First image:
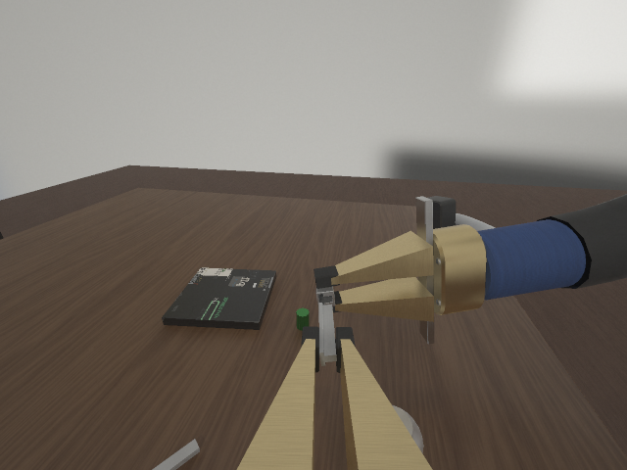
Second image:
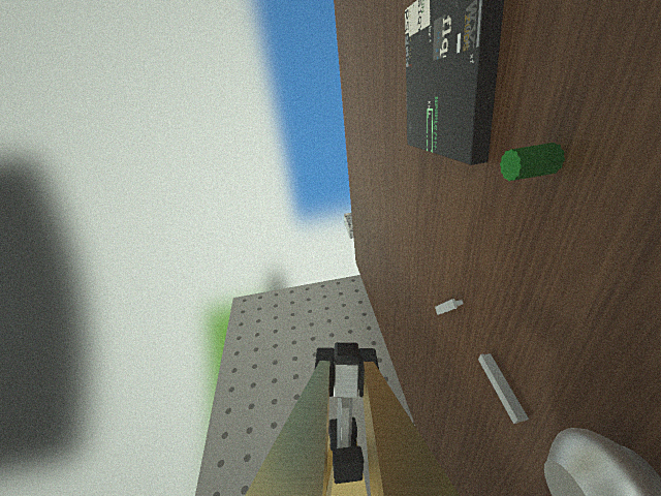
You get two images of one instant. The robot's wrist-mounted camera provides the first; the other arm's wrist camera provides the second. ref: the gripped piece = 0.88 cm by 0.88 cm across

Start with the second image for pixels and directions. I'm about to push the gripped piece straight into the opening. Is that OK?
Yes. It's lined up and straight, so push it straight in.
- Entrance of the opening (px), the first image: (325, 299)
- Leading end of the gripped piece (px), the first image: (326, 307)
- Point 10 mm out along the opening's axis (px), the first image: (326, 307)
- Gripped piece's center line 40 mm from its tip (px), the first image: (327, 346)
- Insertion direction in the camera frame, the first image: [0.02, -0.31, 0.95]
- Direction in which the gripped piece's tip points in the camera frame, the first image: [0.02, -0.31, 0.95]
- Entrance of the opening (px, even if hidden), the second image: (345, 387)
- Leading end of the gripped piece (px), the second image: (345, 401)
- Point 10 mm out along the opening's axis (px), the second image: (345, 400)
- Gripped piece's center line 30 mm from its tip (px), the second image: (344, 436)
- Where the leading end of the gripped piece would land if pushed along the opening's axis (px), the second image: (345, 387)
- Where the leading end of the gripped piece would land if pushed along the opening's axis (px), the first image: (325, 299)
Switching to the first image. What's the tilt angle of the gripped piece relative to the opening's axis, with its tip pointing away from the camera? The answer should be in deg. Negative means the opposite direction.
0
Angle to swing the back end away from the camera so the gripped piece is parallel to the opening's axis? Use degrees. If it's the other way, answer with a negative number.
0
